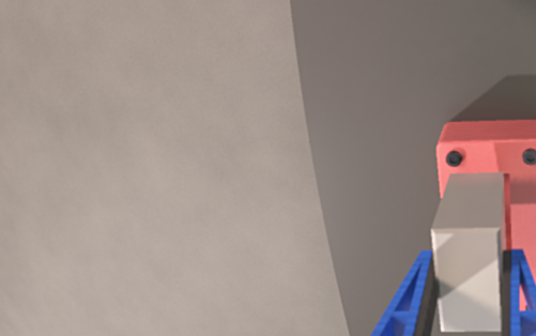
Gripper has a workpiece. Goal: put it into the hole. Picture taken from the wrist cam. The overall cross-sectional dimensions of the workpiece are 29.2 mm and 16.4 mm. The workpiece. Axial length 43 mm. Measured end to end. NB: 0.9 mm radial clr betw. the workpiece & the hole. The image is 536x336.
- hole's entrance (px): [484, 215]
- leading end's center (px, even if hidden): [479, 215]
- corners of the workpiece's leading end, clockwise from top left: [453, 175], [500, 173], [503, 254], [458, 255]
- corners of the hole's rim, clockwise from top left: [454, 174], [509, 173], [512, 253], [460, 254]
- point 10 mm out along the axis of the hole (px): [482, 230]
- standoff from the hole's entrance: 12.0 mm
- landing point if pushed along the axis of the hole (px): [480, 198]
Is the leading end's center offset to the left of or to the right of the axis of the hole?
left
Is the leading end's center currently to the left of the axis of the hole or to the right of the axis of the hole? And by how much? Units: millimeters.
left, 1.6 mm
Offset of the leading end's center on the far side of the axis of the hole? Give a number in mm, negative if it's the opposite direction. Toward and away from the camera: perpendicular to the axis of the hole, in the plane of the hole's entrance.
-6.4
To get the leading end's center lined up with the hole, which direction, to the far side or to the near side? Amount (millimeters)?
far side, 6.4 mm
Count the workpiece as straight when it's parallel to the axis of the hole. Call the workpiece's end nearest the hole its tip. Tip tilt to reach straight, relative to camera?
6° toward the camera.
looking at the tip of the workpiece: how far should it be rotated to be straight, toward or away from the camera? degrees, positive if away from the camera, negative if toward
-6°
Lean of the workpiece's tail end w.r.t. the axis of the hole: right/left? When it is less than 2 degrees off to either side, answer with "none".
none
